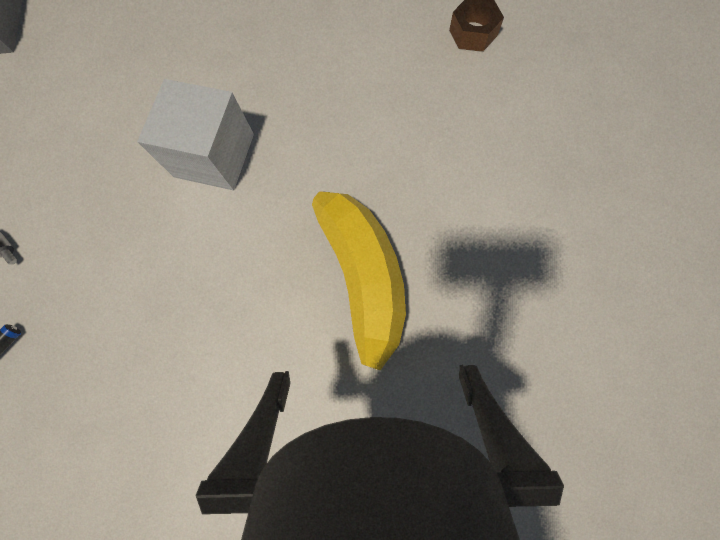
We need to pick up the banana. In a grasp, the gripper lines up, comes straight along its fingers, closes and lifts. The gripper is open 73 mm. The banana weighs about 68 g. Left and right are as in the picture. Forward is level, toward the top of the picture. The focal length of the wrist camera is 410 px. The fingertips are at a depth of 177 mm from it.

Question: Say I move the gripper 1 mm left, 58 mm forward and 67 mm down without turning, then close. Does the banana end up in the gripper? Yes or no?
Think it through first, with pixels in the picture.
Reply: Open fingertips: (314, 281) and (431, 276)
Their height above the table: 13 mm
Way in: clear.
The fingers overlap it by 24 mm from their tips.
Width at the pads: 35 mm
Once gripped, the pads press on it about 10° from head-on.
Weight: about 68 g
Center of mass: (363, 267)
The pads can hold that.
Answer: Yes
